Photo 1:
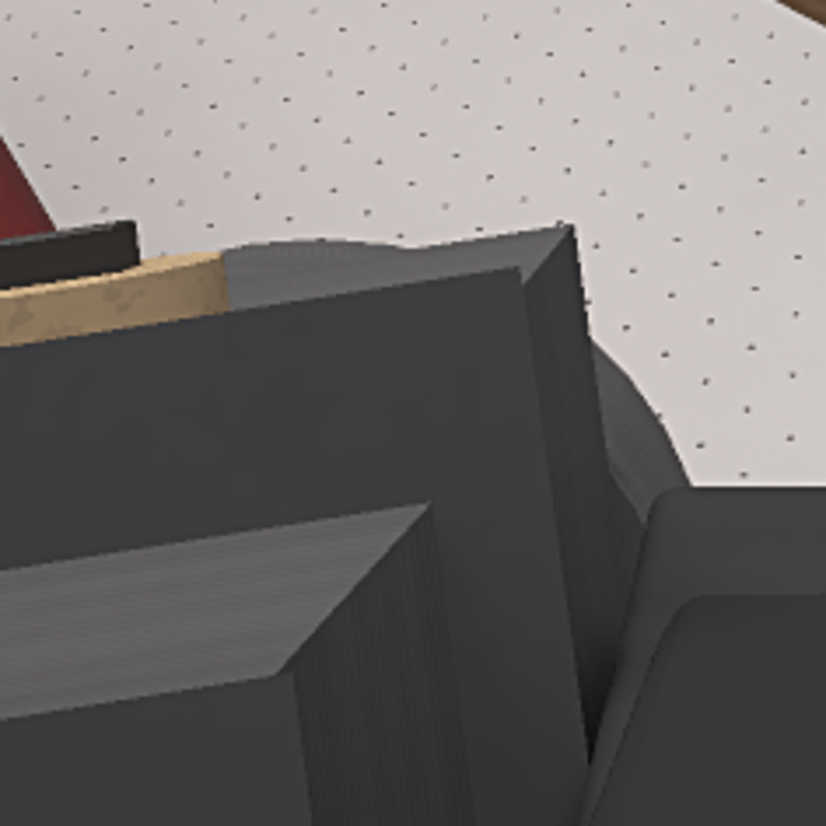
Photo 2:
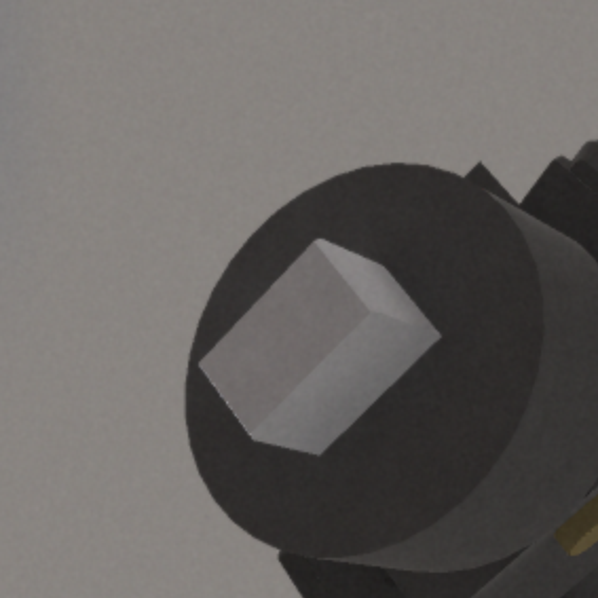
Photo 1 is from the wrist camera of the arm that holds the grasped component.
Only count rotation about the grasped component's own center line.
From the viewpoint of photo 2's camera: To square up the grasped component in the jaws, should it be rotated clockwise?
no

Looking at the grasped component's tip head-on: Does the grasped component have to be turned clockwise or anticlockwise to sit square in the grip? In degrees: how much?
anticlockwise, 8 degrees
